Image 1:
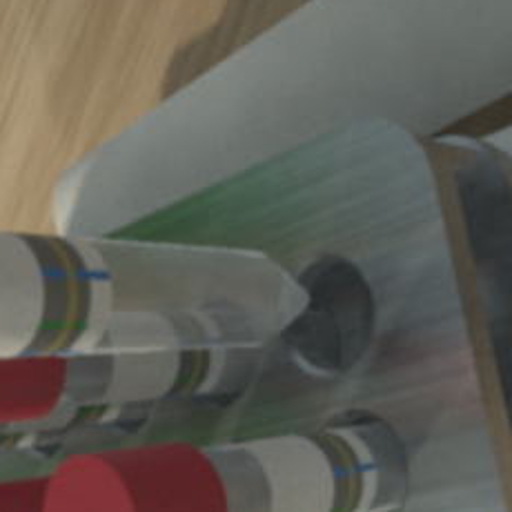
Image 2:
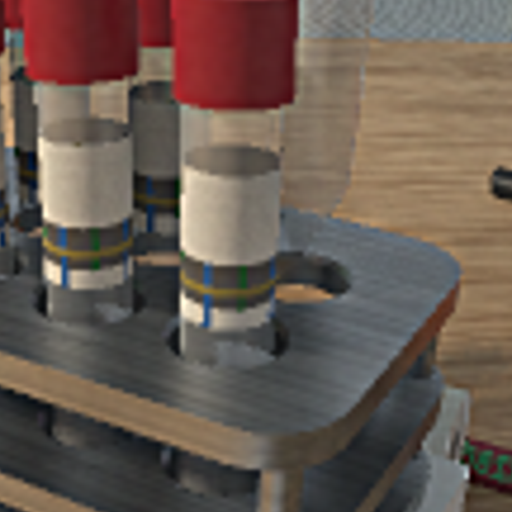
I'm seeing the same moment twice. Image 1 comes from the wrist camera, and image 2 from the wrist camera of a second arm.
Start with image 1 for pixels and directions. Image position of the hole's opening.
(324, 315)
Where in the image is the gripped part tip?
(299, 299)
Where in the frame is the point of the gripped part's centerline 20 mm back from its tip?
(192, 298)
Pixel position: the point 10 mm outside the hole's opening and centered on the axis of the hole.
(272, 315)
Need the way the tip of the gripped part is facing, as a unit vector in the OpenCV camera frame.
[0.56, -0.06, 0.83]
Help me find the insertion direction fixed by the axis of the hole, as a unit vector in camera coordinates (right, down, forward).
[0.61, -0.07, 0.79]
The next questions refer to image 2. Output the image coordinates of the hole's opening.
(296, 275)
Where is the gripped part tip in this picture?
(299, 246)
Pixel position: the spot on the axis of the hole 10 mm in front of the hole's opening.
(300, 207)
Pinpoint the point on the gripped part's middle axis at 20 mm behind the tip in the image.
(316, 108)
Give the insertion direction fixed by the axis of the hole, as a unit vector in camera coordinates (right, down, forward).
[0.03, 0.81, 0.59]
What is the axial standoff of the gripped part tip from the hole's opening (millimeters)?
3.3
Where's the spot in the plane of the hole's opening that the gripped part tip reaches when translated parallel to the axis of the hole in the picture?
(297, 268)
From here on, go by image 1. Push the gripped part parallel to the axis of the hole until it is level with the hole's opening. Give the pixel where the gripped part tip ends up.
(316, 299)
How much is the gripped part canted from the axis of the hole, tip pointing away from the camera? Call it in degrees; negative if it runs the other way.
4
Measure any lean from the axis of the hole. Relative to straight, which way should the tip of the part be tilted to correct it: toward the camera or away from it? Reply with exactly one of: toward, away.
toward
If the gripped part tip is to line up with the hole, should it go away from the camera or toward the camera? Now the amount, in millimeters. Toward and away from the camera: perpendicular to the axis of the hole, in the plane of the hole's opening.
1.3 mm toward
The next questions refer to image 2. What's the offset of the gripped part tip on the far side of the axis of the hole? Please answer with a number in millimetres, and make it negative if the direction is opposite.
2.3
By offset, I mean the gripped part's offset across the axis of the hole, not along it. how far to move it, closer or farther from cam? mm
closer, 2.3 mm
